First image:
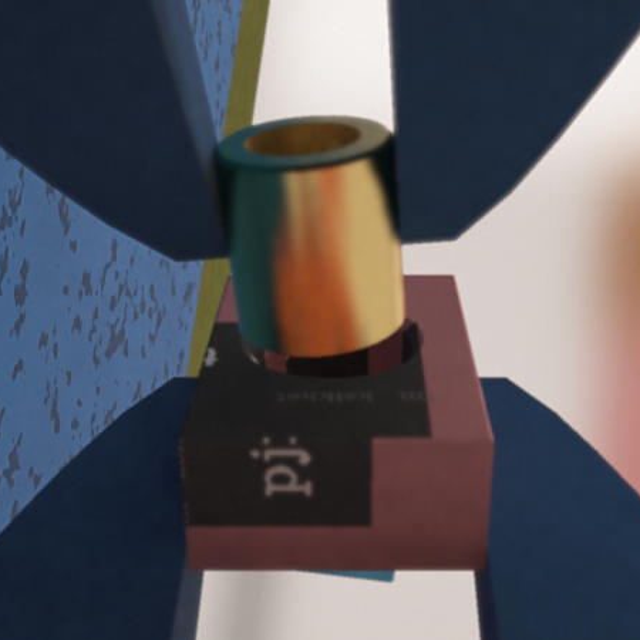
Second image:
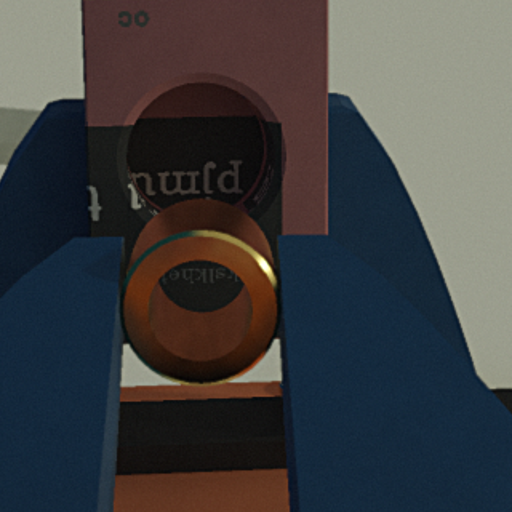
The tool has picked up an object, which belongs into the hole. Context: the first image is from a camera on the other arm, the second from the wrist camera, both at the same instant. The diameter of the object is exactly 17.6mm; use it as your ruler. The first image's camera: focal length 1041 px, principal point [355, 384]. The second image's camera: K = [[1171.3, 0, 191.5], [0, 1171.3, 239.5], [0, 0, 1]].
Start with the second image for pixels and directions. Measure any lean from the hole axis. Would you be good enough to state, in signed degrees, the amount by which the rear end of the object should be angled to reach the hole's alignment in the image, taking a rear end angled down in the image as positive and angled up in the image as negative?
-3°
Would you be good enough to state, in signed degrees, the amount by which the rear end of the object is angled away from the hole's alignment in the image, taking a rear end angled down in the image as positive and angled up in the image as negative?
+3°
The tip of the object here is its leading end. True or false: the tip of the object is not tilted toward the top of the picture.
False
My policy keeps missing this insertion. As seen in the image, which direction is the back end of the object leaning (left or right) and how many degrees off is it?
Left, 5 degrees
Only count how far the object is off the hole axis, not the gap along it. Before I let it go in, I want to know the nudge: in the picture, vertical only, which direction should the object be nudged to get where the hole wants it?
Up
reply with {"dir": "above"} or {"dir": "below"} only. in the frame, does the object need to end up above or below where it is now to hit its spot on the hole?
{"dir": "above"}
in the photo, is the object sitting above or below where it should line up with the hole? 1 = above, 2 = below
2
